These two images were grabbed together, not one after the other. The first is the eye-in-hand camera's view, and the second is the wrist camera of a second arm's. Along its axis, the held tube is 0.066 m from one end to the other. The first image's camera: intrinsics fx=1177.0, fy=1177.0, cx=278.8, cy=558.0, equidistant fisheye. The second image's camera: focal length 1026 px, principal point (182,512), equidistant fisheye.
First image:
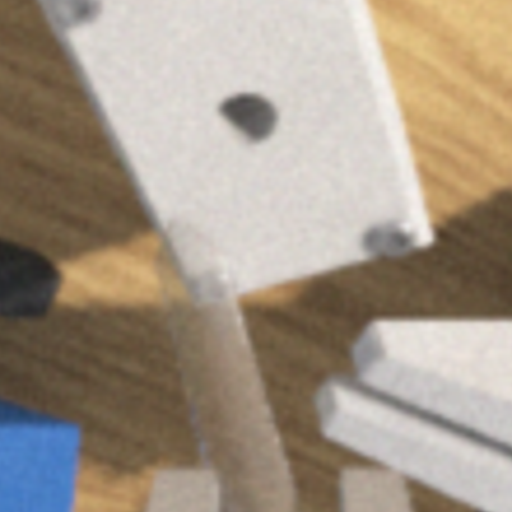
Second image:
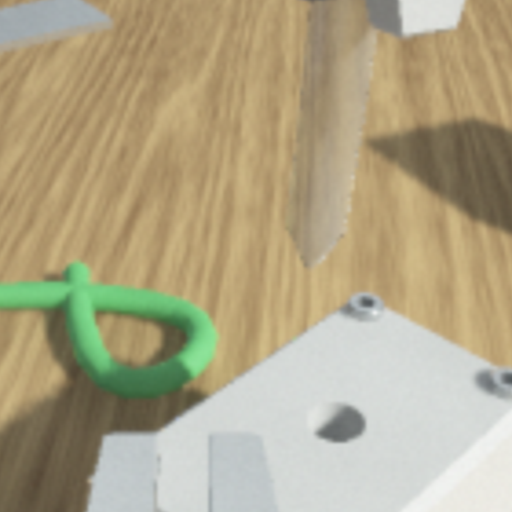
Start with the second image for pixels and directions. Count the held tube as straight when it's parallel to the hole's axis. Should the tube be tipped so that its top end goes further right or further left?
left

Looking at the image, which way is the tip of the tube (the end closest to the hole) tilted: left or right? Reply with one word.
left

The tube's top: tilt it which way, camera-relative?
Away from the camera.

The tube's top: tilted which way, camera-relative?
Toward the camera.

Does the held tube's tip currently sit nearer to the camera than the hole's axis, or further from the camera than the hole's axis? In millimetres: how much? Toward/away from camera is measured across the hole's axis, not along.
further, 8.0 mm

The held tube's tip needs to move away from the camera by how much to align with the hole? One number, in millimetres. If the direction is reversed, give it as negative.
-8.0
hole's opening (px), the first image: (245,119)
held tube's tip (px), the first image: (177,222)
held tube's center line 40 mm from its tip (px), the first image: (244,461)
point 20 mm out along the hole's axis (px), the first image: (253,202)
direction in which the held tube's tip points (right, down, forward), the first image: [-0.23, -0.82, 0.52]
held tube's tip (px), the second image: (310,263)
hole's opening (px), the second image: (336,421)
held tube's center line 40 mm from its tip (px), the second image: (342,29)
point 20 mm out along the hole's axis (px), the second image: (347,318)
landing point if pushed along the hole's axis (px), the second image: (301,385)
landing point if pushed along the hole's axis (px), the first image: (176,123)

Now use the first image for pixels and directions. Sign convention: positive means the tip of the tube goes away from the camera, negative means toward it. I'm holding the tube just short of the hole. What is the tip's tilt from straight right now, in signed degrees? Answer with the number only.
-3
